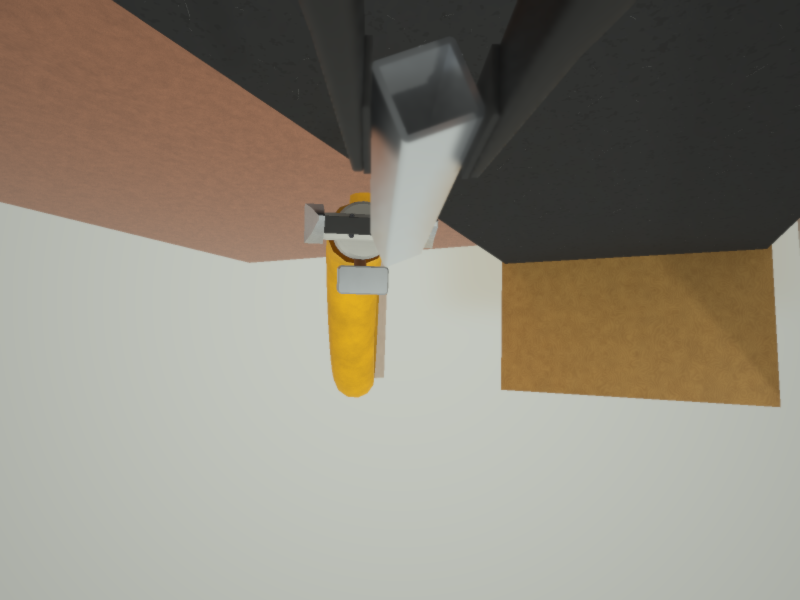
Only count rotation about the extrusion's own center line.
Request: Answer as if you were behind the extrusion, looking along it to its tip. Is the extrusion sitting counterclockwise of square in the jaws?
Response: yes
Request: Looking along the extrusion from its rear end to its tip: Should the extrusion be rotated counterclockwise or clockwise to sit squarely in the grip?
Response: clockwise
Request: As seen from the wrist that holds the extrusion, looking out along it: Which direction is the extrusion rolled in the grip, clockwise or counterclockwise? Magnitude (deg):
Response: counterclockwise, 23.5 degrees
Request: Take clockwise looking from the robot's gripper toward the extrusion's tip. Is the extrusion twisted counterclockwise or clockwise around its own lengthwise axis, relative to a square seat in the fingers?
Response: counterclockwise
